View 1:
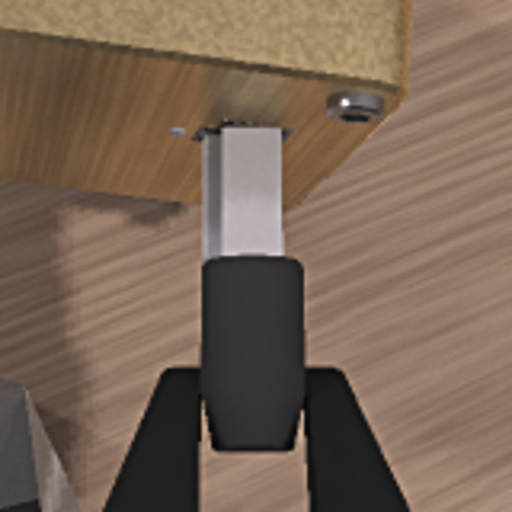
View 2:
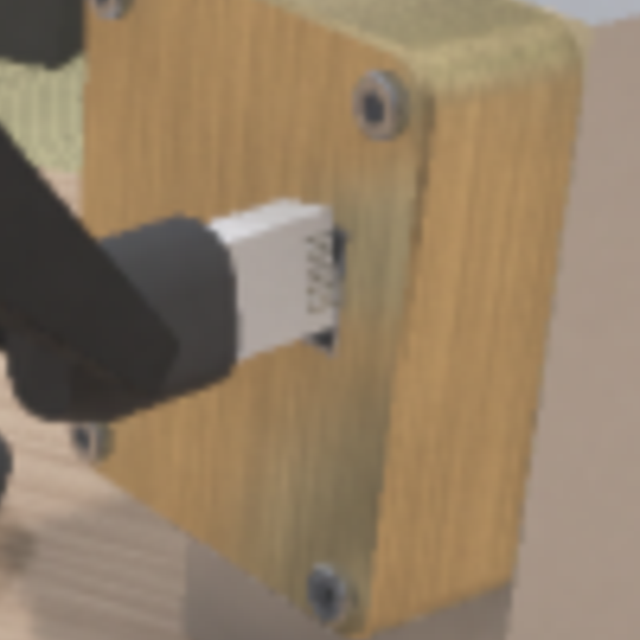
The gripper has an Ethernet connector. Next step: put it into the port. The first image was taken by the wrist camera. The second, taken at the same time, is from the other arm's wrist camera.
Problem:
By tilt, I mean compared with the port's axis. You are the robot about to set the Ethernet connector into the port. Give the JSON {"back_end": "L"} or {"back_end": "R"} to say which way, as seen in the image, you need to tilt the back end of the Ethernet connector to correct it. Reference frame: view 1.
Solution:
{"back_end": "L"}

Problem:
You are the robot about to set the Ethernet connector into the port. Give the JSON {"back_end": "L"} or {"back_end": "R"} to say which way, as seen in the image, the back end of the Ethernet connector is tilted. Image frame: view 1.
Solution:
{"back_end": "R"}

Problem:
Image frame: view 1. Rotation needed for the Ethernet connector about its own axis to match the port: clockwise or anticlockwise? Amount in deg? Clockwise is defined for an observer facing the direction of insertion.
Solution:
10.0° clockwise

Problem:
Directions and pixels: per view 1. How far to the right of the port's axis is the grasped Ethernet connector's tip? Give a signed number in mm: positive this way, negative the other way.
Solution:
0

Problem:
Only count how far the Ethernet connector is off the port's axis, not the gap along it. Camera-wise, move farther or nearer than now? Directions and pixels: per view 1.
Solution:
Farther

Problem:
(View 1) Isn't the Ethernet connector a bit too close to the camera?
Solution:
Yes
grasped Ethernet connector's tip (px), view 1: (251, 139)
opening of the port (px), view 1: (248, 140)
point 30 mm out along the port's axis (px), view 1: (226, 397)
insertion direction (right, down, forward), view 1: [0.09, -0.94, 0.34]
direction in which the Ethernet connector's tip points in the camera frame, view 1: [0.00, -0.95, 0.33]
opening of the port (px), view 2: (314, 281)
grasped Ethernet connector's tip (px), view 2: (311, 261)
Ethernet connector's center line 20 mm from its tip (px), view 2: (159, 312)
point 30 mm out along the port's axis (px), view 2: (64, 349)
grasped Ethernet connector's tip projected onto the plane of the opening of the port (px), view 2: (315, 260)
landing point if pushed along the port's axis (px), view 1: (251, 135)

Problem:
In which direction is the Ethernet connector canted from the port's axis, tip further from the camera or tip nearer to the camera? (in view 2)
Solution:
further

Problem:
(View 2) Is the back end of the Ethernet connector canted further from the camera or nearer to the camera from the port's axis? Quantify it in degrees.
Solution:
4.3° nearer
